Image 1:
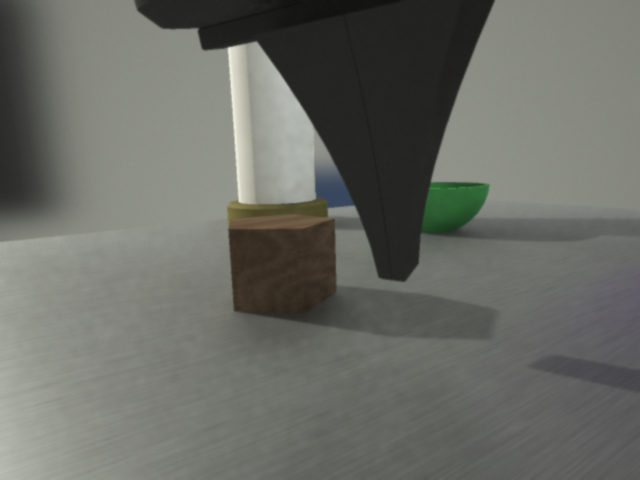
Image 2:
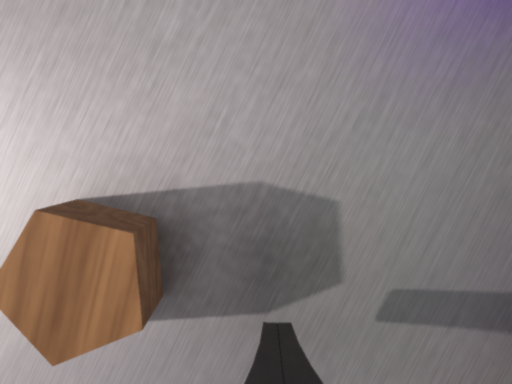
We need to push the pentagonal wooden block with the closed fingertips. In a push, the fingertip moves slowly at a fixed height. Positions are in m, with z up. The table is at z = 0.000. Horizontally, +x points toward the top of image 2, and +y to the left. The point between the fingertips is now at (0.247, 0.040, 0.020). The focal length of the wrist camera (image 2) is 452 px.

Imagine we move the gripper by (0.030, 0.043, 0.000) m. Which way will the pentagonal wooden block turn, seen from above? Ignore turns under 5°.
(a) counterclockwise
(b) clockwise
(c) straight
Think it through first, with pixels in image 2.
The push goes from (276, 336) to (132, 239).
In image 2, it goes mostly left.
The center of mass is at (89, 272). Projected to the push's height, it's at (83, 277).
The push's line passes above the center of mass.
Pushing left, above the center of mass, turns it counterclockwise.
Answer: a

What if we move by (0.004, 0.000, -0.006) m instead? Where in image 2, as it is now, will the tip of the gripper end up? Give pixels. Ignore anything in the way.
(275, 316)

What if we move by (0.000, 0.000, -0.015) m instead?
(273, 318)
